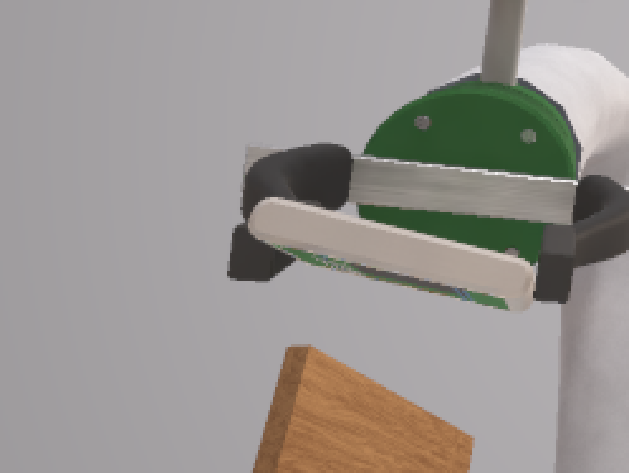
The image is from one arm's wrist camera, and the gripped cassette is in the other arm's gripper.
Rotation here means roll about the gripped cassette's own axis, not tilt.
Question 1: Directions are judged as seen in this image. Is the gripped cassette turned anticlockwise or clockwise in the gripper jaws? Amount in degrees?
10° clockwise
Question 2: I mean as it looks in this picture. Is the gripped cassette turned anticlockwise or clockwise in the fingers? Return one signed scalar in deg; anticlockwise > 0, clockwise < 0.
-10
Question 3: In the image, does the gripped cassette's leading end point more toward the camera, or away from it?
toward
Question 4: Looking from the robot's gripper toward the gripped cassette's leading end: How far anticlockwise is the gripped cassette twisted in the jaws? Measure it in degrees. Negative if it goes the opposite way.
10
